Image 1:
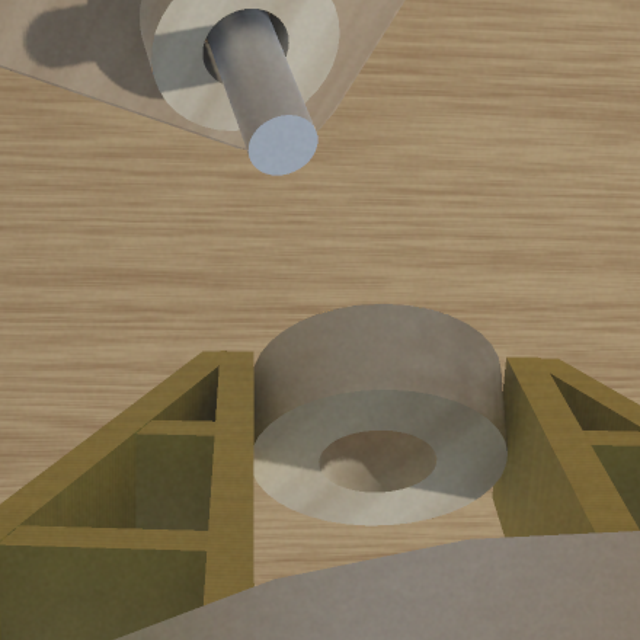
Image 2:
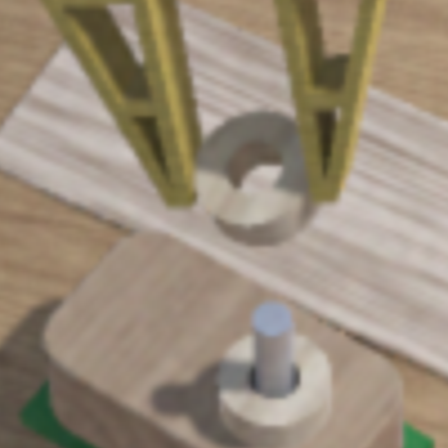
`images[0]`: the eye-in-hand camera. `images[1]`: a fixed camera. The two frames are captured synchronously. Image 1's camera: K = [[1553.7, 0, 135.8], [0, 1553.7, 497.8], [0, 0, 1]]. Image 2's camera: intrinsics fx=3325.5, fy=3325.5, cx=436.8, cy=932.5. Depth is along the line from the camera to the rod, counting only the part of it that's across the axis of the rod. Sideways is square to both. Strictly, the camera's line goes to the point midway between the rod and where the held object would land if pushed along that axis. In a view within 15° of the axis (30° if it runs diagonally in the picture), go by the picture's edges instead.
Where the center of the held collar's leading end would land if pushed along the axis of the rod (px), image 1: (283, 138)
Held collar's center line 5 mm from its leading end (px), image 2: (260, 178)
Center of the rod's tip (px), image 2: (272, 318)
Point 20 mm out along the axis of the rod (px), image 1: (324, 252)
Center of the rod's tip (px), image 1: (283, 145)

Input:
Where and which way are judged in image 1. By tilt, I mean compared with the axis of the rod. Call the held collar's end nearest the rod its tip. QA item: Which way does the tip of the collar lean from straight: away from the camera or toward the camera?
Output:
The tip leans 7.1° toward the camera.

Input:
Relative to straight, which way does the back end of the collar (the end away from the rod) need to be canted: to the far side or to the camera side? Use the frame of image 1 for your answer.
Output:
Camera side

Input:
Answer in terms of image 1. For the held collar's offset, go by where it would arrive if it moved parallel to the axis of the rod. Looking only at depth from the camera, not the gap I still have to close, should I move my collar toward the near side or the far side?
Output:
Toward the far side.

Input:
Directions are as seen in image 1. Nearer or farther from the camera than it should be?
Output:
nearer
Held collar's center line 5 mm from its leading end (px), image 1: (376, 420)
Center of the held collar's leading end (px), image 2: (267, 190)
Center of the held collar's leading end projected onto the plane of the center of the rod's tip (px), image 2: (272, 314)
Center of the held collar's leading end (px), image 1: (375, 377)
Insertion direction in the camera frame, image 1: [-0.16, -0.72, 0.67]
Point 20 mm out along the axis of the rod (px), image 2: (269, 259)

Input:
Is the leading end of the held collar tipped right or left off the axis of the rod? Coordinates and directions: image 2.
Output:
Right

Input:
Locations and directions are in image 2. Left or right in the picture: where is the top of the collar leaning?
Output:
Left
